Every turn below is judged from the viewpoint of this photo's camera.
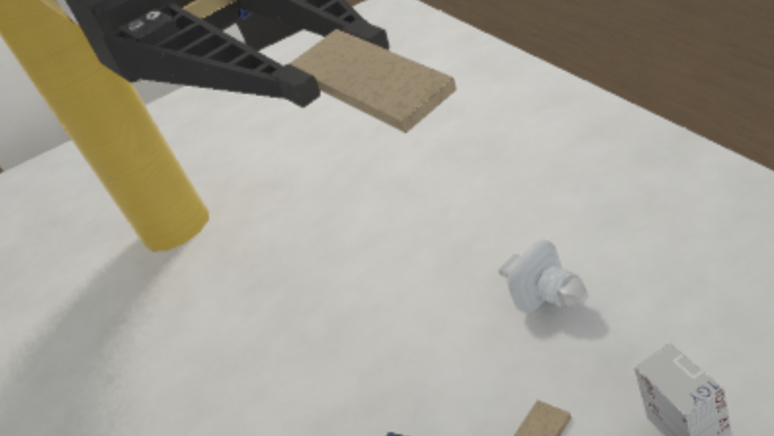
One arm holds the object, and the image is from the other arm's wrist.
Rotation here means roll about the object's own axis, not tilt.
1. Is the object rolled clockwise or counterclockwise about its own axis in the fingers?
Counterclockwise
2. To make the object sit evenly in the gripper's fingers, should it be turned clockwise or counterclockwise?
Clockwise
